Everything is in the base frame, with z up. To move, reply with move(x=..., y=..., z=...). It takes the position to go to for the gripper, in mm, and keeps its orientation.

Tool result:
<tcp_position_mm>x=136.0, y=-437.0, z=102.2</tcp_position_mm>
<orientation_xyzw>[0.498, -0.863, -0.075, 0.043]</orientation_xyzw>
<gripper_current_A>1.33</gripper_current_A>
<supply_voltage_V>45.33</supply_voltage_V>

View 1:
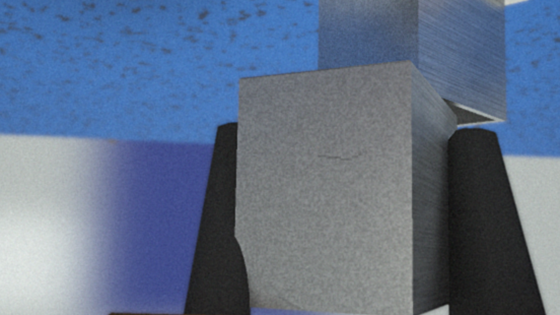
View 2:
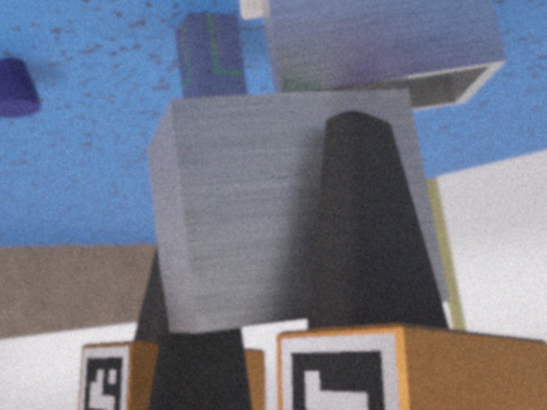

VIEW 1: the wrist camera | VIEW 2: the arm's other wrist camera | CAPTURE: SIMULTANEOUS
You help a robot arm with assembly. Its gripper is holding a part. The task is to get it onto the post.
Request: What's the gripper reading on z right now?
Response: 102.2 mm

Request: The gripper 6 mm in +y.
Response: move(x=136.0, y=-431.0, z=102.2)
